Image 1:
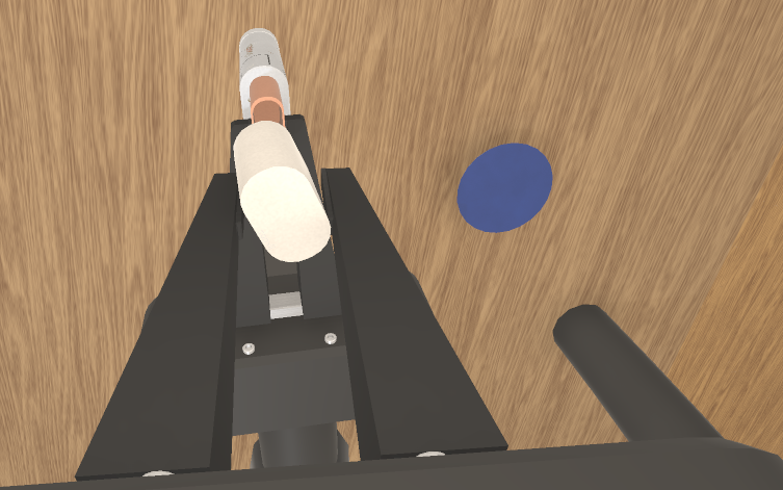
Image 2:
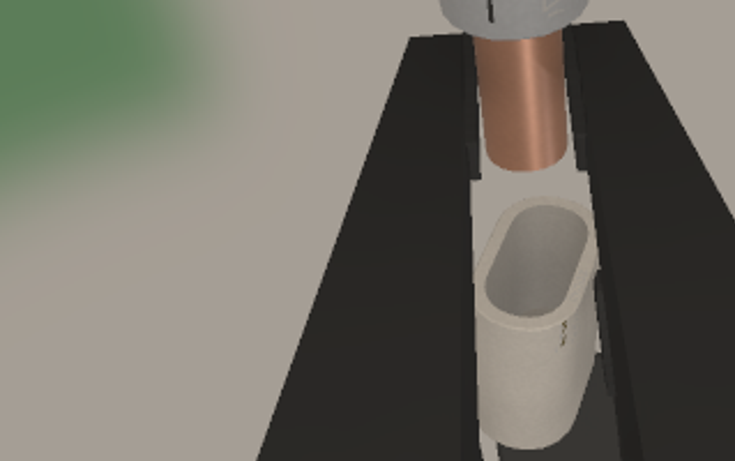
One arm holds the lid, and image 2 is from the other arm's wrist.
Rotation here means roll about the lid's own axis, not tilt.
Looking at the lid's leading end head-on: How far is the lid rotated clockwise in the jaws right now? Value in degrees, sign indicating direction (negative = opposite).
23

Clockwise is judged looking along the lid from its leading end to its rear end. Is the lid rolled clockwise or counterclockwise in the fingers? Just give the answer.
clockwise

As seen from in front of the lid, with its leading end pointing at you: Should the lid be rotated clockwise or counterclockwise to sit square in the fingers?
counterclockwise

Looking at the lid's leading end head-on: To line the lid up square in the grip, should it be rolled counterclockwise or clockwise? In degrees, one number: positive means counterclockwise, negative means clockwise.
23

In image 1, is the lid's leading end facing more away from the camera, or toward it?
away
